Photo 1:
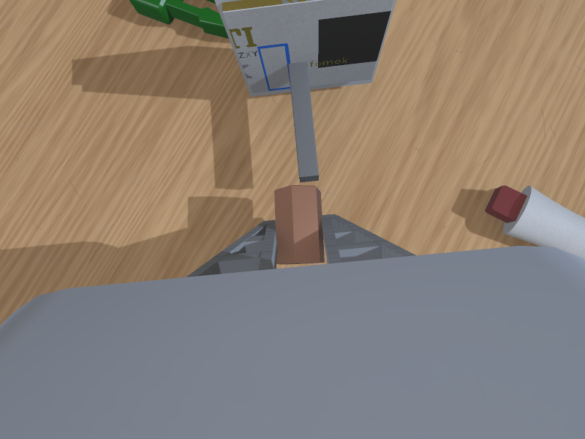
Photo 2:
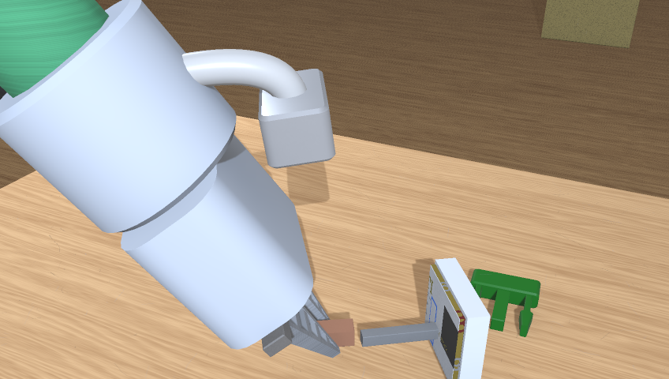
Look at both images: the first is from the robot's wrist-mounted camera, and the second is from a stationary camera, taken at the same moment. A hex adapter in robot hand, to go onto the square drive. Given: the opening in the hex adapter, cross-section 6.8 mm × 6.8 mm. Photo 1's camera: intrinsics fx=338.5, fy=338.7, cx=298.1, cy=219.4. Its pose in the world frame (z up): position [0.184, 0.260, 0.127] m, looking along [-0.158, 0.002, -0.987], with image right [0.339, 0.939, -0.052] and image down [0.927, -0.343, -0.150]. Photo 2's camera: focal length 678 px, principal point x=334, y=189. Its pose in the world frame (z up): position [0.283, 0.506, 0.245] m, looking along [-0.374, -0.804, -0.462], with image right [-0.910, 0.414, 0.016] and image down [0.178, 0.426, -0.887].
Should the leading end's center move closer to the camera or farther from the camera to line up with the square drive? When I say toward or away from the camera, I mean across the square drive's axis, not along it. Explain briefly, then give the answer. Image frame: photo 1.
Photo 1: leading end at x=297, y=190, square drive at x=309, y=179
Photo 2: leading end at x=352, y=332, square drive at x=361, y=338
Let g be the gap along the axis, d the offset away from photo 1's camera, and s the offset to the right in photo 1
s ≈ -4.0 mm
In photo 1 it looks 3.3 mm out along the axis: 0.96 g + 0.27 d = 3.3
In photo 2 it looks -3.5 mm across the axis (down is positive): 0.75 d + 0.66 s = -3.5
Solving: g = 3.8 mm, d = -1.1 mm
So: Farther
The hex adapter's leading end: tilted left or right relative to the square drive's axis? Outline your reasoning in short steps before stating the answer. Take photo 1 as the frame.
Leading end at x=297, y=190
20 mm back along its center line: x=300, y=252
If it were straight, that would be at x=303, y=252
The difference has a component of 3.0 px left
At about 3.21 px/mm, that's 3.0 / 3.21 = 0.9 mm
Its back end leans asin(0.9 / 20) = 3° that way, so its leading end points right
So: Right
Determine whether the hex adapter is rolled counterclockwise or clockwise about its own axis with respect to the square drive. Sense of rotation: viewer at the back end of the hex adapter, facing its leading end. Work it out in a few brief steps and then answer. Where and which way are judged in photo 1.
Across its leading end, its midline runs from x=275, y=189 to x=319, y=190
Matched to the square drive, that would run from x=275, y=191 to x=320, y=189
So it's rolled about 19° clockwise
So: Clockwise
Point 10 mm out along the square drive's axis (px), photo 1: x=312, y=209
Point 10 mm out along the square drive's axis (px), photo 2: x=341, y=340
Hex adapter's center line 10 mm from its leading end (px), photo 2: x=333, y=333
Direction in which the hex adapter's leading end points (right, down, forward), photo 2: [0.99, -0.04, 0.12]
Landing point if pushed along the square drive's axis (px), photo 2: x=359, y=331
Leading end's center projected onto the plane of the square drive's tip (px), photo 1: x=296, y=179
